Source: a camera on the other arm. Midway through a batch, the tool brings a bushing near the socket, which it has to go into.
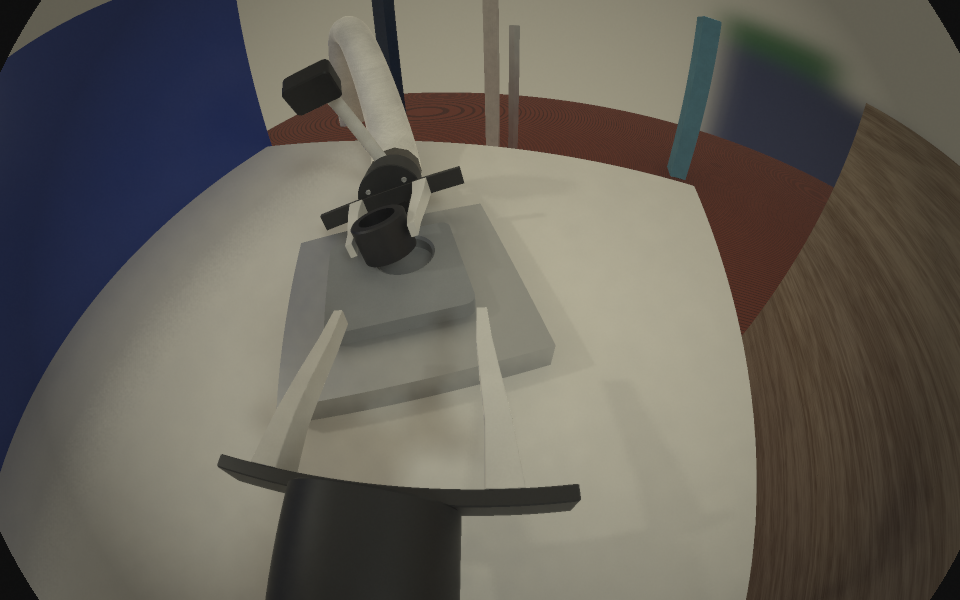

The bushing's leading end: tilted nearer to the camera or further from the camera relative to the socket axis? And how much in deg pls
11° nearer

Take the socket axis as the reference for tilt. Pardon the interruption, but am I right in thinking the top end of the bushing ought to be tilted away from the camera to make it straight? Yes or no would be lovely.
No

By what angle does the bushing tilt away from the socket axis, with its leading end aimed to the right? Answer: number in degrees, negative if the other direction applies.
+8

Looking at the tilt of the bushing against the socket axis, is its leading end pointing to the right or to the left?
right
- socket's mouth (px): (404, 253)
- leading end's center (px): (390, 250)
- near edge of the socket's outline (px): (408, 271)
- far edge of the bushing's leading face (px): (389, 239)
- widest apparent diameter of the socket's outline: 57 px
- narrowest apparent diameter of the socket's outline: 35 px
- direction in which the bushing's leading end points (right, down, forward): [0.22, 0.75, 0.62]
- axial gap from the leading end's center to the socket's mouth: 5 mm
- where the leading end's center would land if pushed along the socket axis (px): (391, 256)
